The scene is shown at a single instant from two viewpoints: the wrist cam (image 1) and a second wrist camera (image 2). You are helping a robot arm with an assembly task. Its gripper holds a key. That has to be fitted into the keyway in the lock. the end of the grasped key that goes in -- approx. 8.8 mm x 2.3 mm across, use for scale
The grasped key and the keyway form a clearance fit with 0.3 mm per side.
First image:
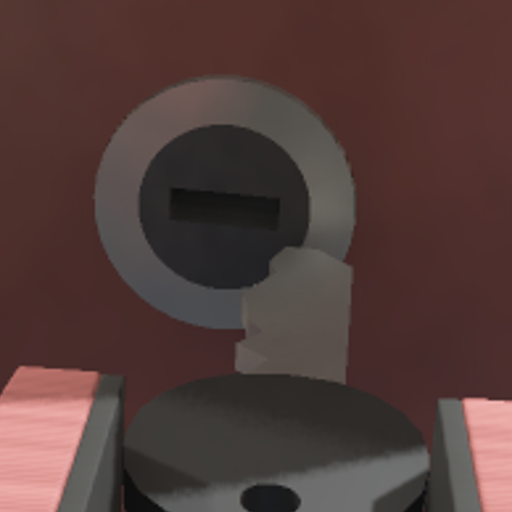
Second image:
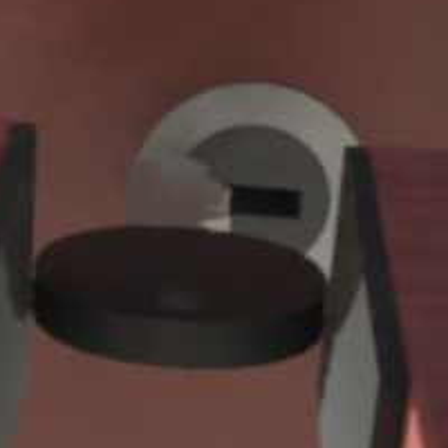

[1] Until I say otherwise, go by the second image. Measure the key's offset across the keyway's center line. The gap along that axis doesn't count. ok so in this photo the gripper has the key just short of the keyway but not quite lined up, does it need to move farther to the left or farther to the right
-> farther to the right
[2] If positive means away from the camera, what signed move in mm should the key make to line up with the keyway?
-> +4.2 mm
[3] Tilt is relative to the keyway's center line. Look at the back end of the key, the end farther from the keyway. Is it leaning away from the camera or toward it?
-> Toward it
